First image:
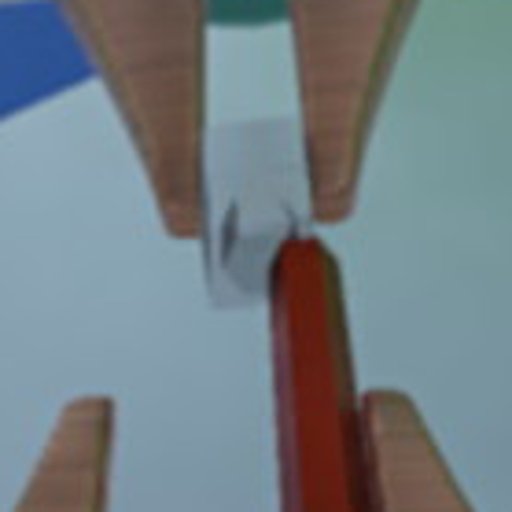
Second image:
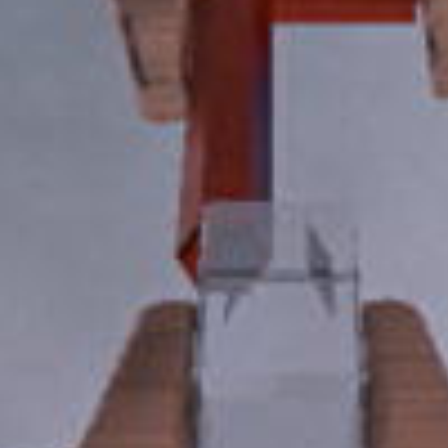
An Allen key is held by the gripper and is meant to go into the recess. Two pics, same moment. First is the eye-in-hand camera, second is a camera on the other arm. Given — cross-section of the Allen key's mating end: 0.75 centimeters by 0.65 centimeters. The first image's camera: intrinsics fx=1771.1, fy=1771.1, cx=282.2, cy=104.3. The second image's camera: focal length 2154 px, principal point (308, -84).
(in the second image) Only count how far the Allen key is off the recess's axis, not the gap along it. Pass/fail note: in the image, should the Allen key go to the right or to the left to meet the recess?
To the right

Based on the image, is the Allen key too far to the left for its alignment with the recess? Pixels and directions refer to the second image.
Yes

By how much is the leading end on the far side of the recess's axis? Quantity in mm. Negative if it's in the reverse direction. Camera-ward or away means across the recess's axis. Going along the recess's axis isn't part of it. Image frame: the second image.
0

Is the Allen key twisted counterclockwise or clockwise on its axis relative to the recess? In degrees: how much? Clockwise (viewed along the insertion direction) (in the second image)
1 degree counterclockwise

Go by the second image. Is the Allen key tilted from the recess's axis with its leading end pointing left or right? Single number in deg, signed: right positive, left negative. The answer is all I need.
0
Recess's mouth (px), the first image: (260, 264)
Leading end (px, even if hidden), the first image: (303, 263)
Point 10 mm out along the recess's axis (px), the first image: (263, 317)
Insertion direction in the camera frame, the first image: [-0.04, -0.42, 0.91]
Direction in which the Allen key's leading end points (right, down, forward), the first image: [-0.04, -0.41, 0.91]
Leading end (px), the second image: (223, 261)
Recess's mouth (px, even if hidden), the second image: (279, 258)
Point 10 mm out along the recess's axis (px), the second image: (279, 192)
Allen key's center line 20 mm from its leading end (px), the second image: (228, 134)
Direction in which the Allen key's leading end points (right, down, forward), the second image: [0.01, 0.39, -0.92]
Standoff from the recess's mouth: 0 mm
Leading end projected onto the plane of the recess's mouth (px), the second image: (223, 262)
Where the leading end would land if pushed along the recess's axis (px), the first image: (302, 263)
